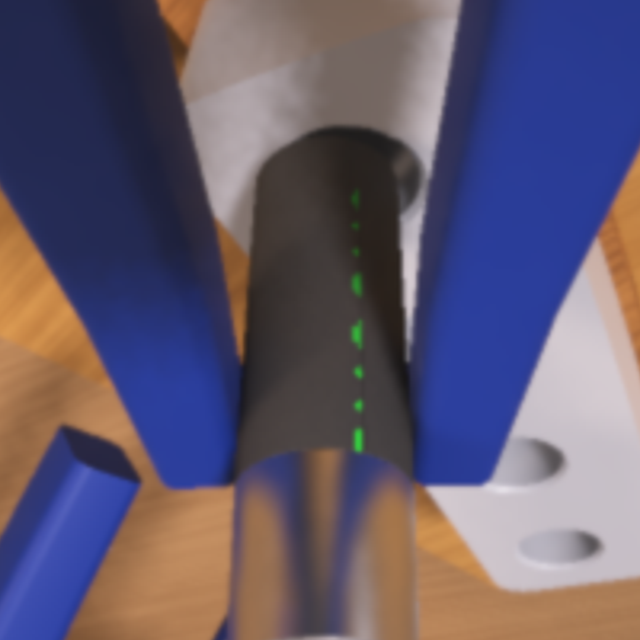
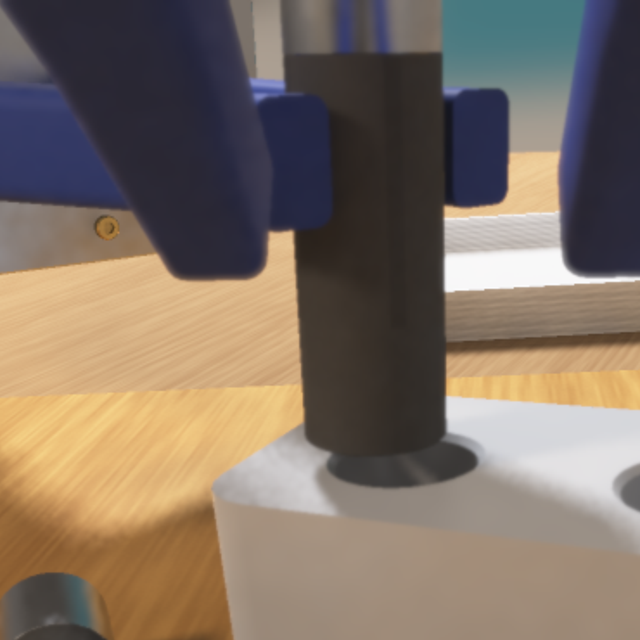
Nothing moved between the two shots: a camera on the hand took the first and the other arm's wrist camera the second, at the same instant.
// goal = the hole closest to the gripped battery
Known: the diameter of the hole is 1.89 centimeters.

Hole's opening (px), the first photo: (349, 184)
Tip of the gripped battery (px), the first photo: (326, 187)
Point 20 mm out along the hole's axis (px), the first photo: (342, 292)
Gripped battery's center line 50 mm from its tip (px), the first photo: (323, 531)
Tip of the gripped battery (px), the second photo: (376, 434)
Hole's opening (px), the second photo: (406, 457)
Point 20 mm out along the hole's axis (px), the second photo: (394, 306)
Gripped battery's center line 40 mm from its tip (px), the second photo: (364, 108)
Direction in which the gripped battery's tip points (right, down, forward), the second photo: [0.01, 0.94, 0.35]
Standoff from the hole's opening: 3 mm
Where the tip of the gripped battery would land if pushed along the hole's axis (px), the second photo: (378, 459)
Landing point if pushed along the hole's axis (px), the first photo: (328, 171)
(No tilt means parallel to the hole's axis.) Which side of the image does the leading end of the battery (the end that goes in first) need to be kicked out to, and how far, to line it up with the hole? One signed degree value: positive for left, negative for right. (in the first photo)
-3°
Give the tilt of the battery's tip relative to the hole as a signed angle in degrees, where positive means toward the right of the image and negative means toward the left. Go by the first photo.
-3°
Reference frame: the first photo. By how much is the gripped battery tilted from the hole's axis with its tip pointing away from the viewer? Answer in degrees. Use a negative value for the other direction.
-1
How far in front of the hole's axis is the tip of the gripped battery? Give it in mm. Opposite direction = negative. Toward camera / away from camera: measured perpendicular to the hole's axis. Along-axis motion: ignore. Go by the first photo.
+2
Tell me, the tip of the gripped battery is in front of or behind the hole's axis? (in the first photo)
In front
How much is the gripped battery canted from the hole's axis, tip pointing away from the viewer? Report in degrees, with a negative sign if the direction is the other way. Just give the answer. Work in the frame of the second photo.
-1
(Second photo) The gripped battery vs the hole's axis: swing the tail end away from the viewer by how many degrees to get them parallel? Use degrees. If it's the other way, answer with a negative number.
-1
